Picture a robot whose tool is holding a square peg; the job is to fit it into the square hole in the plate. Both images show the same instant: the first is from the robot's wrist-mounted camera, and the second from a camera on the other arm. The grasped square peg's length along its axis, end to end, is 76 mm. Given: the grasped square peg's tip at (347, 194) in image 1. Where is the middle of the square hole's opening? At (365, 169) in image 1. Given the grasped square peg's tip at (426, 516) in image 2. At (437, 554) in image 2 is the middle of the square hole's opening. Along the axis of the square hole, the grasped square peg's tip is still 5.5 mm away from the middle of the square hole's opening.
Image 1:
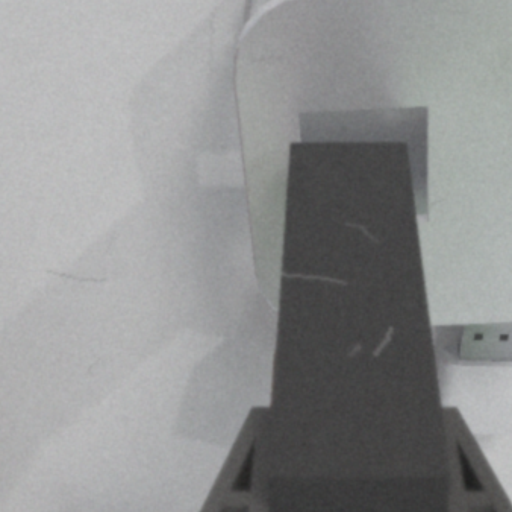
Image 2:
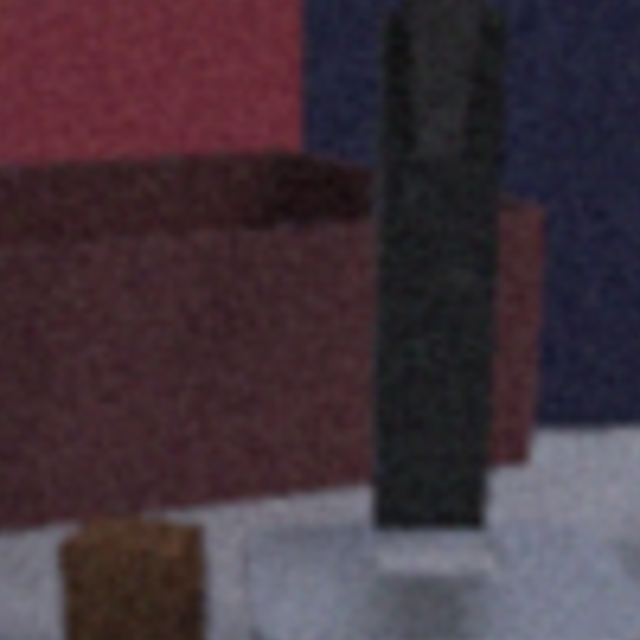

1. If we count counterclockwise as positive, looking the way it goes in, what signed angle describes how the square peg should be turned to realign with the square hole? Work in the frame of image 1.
3°

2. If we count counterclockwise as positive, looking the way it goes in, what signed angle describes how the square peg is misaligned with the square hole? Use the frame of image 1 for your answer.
-3°

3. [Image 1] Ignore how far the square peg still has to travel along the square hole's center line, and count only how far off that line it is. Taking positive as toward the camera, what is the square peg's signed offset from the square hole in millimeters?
-1.5 mm

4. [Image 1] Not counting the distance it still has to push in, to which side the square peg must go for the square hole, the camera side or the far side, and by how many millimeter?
To the camera side, 1.5 mm.

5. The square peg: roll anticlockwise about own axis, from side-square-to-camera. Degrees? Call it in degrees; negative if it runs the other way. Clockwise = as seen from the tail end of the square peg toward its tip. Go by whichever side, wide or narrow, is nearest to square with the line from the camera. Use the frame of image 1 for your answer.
-2

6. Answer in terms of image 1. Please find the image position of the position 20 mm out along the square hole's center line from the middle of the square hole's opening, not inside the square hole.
(368, 230)

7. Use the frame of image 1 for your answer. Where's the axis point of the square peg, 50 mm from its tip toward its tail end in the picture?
(353, 387)

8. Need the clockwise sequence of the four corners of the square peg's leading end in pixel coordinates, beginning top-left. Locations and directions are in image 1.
(289, 141), (407, 141), (402, 243), (292, 243)

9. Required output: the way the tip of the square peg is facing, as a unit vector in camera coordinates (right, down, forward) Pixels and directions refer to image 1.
[0.00, -0.61, 0.80]

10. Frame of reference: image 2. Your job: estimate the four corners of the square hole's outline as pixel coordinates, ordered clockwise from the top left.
(369, 537), (490, 535), (509, 571), (380, 574)

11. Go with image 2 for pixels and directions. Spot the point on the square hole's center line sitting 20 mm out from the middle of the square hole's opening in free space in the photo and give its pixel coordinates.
(441, 432)

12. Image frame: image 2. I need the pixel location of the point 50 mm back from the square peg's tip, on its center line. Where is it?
(436, 195)

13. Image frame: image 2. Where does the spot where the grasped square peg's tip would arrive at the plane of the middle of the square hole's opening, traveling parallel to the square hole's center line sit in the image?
(425, 549)

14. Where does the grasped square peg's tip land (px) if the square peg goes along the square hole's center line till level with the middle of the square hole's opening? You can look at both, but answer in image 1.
(347, 178)

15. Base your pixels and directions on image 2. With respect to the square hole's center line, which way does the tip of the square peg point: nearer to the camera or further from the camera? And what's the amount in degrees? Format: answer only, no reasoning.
0°

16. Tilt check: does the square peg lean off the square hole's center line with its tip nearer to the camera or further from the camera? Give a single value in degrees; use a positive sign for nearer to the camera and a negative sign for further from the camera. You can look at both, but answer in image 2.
0

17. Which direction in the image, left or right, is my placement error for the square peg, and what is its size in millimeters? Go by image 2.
Left, 1.9 mm

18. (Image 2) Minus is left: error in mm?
-1.9 mm
